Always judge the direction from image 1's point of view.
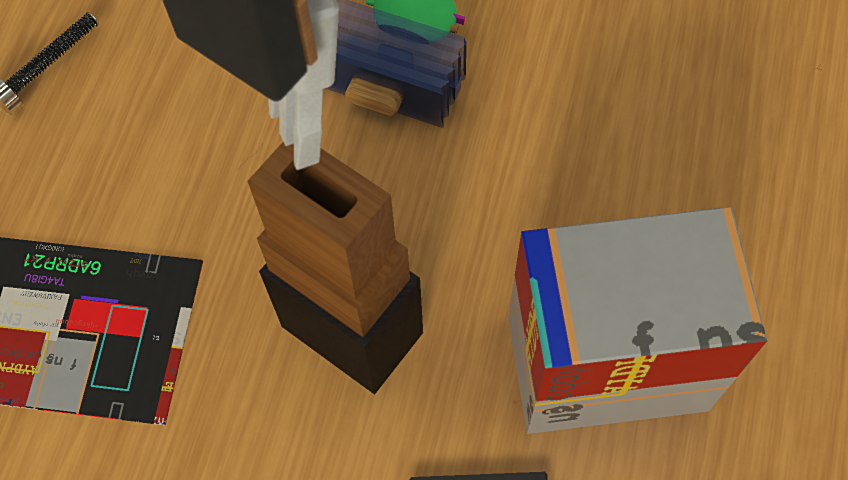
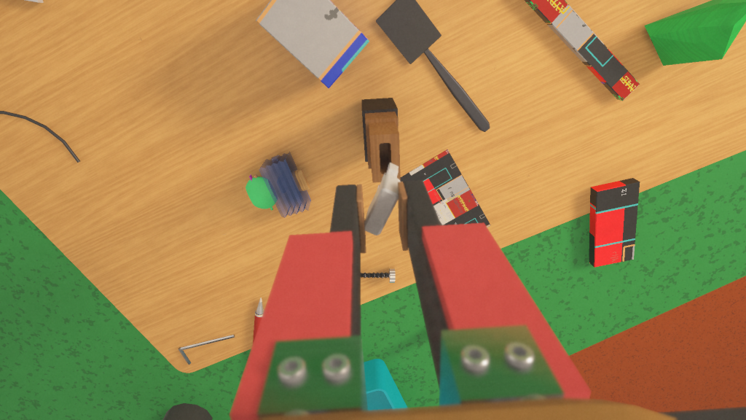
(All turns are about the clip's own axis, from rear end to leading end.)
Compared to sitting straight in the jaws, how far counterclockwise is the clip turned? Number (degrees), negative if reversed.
-28
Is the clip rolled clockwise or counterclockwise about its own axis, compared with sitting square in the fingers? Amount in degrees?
clockwise, 28°
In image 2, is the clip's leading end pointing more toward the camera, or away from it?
away
